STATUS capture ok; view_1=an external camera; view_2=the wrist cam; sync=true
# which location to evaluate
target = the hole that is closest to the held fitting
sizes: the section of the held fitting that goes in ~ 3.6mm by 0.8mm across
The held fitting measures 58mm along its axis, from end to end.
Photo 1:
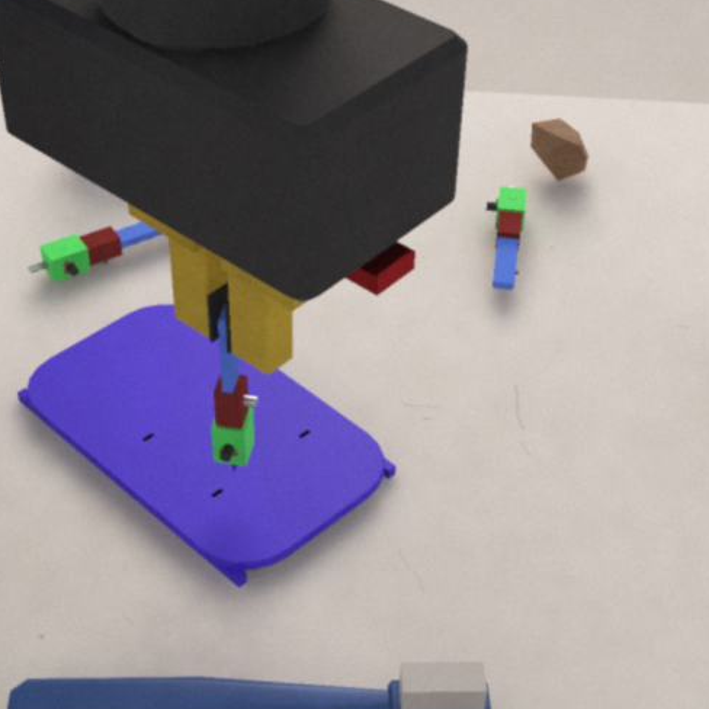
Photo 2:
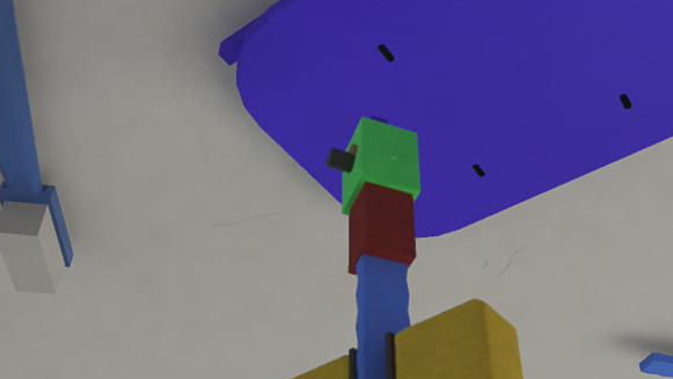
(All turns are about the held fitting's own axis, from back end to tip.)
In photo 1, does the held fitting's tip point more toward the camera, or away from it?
Away
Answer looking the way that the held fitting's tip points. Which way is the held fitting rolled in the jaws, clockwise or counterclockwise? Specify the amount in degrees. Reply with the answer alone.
Counterclockwise, 30 degrees
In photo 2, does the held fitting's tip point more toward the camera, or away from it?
Away
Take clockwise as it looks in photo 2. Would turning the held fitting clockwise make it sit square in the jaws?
Yes
